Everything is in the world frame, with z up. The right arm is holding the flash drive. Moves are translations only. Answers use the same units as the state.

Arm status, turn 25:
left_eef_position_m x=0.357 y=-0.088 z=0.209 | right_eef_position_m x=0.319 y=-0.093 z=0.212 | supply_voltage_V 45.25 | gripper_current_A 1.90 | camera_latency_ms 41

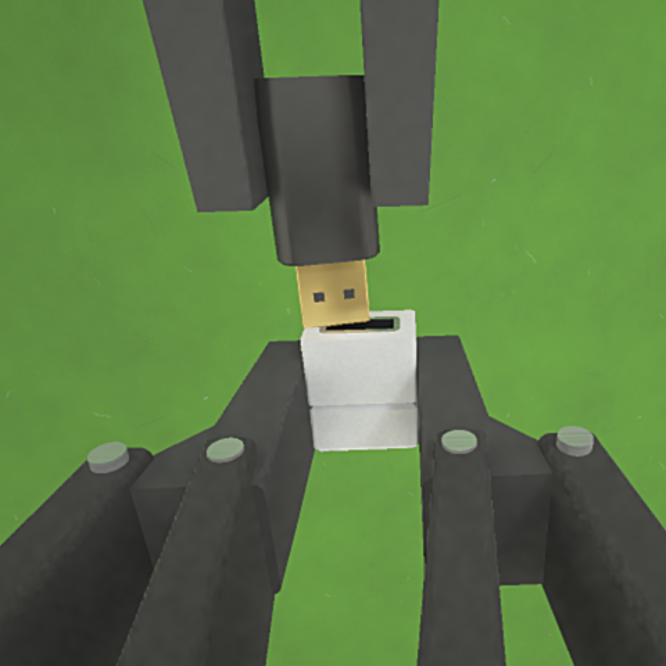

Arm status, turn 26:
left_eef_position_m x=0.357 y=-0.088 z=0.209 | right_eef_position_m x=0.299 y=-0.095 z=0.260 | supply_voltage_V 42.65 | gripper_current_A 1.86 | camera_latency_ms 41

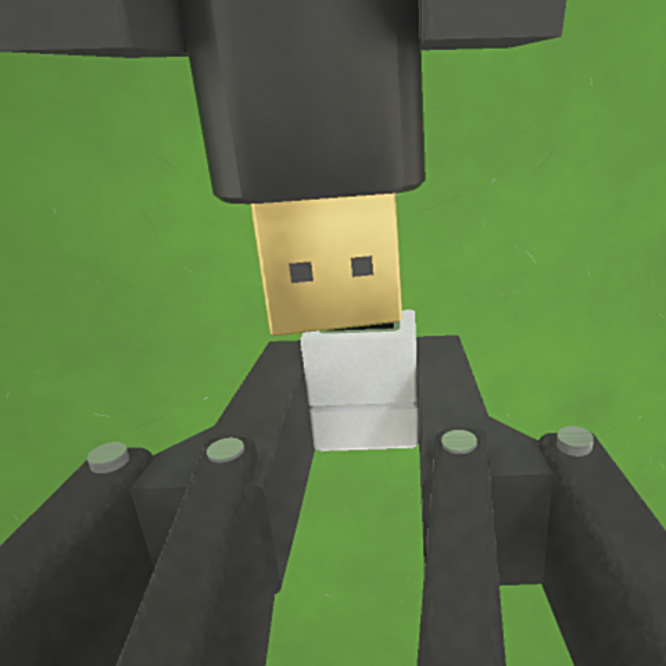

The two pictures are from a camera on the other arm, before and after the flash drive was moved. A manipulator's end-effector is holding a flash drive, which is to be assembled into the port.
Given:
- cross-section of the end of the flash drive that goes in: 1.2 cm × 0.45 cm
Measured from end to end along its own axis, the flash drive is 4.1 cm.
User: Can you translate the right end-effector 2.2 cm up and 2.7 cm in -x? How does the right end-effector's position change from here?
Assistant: x=-0.027 y=0.000 z=0.022
